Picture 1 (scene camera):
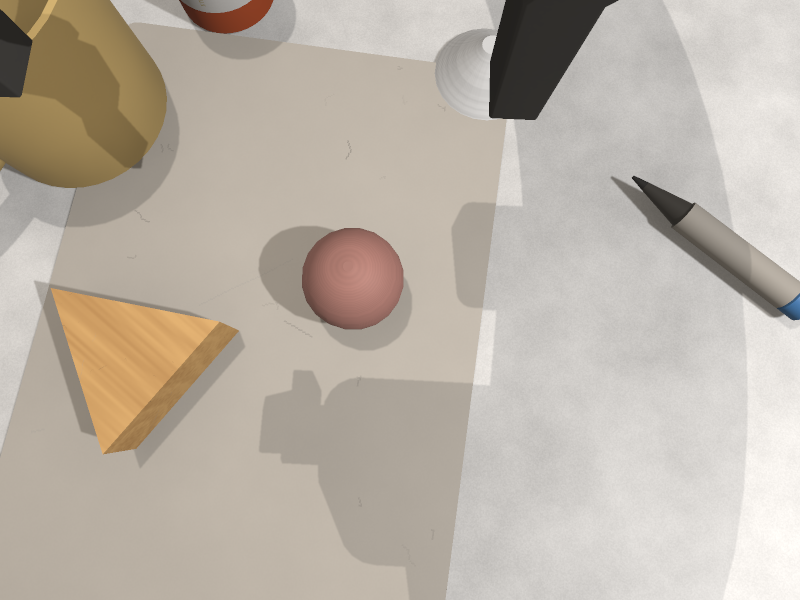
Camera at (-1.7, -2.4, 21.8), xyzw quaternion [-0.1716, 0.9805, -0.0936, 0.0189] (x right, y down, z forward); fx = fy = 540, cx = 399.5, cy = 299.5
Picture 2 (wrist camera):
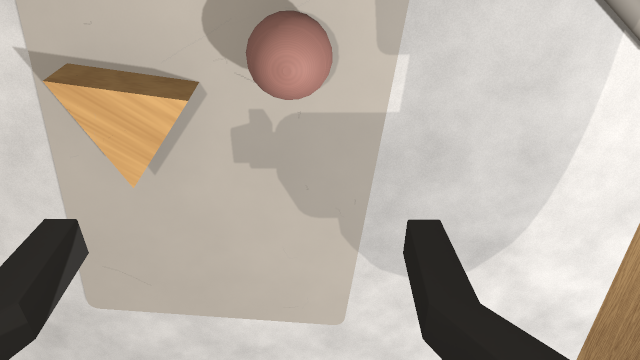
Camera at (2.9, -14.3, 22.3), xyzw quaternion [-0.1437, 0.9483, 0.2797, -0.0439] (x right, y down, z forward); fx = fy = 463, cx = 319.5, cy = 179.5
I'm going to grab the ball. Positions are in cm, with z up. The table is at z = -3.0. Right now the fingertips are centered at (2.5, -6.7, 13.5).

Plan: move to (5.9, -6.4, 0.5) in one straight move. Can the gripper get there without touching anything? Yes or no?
No

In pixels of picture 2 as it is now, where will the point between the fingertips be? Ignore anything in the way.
(209, 47)

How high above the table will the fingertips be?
3.5 cm
